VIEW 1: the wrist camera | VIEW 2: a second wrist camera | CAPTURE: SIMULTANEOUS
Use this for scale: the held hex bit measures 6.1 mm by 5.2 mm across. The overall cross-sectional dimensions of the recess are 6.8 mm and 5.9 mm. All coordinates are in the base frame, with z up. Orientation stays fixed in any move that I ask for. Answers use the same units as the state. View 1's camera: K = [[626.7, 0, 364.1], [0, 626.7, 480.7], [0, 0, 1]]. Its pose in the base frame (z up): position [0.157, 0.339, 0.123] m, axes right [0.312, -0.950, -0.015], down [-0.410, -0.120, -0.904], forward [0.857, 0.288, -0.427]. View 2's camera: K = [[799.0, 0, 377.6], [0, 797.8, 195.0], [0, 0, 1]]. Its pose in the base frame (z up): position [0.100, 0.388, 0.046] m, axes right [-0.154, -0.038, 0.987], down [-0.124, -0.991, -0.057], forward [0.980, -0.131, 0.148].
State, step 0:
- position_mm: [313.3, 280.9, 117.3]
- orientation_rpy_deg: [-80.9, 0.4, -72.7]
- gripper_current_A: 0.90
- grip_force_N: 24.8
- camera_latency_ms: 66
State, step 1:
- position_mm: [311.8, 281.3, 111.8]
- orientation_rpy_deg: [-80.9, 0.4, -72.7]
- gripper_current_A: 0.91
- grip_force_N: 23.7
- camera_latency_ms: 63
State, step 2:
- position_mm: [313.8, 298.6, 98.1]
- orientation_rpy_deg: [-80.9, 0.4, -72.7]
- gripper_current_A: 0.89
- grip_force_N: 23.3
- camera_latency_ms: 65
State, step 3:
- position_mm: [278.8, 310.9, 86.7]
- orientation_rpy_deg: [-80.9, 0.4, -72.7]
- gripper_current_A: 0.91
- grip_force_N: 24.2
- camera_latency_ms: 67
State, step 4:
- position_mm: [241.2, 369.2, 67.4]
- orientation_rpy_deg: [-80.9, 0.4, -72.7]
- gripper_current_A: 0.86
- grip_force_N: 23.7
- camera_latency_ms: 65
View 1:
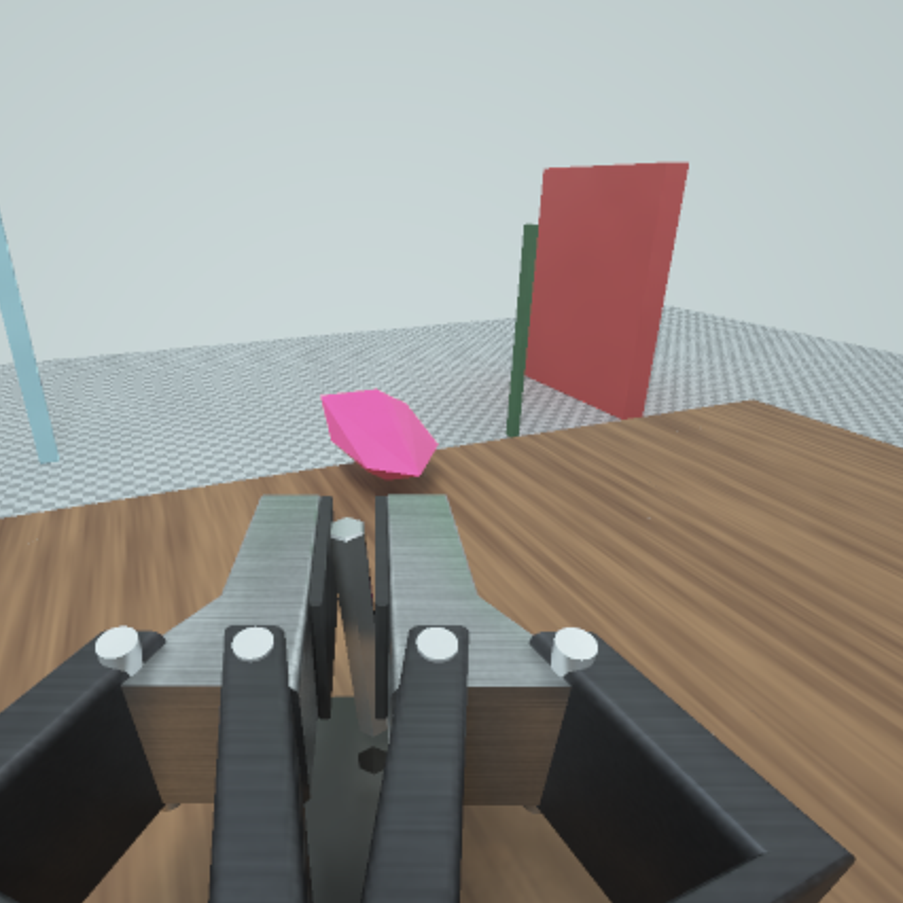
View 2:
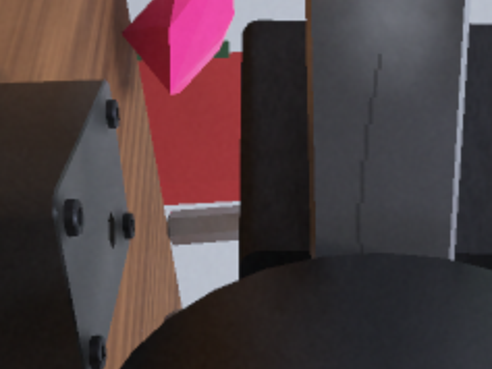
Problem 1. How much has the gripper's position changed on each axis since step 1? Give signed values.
[-70.6, 87.9, -44.4]
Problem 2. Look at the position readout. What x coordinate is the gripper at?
241.2 mm
